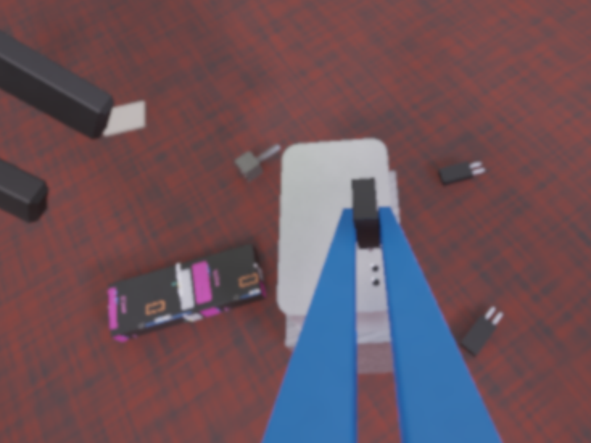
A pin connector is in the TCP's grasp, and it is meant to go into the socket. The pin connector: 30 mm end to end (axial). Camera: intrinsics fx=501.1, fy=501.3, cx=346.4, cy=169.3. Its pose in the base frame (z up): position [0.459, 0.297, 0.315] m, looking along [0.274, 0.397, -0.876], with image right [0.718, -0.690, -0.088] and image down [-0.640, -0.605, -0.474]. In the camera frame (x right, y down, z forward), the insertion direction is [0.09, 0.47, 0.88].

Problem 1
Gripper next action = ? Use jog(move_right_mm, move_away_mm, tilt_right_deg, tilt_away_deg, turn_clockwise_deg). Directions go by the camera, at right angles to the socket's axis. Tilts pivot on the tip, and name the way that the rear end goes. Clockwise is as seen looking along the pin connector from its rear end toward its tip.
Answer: jog(0.3, -0.2, 0, 0, 0)
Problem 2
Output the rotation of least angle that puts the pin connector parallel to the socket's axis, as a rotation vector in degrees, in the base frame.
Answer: [0, 0, 0]
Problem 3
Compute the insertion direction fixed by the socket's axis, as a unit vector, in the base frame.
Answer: [0.00, 0.00, -1.00]
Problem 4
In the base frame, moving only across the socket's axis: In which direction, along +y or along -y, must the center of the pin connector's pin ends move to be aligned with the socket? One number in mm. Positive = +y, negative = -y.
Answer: -0.3
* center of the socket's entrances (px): [375, 274]
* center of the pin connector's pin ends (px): [369, 240]
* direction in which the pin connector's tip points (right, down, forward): [0.09, 0.48, 0.88]
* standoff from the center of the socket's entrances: 34.4 mm
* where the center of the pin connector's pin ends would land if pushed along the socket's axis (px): [374, 274]
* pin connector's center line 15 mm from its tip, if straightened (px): [367, 221]
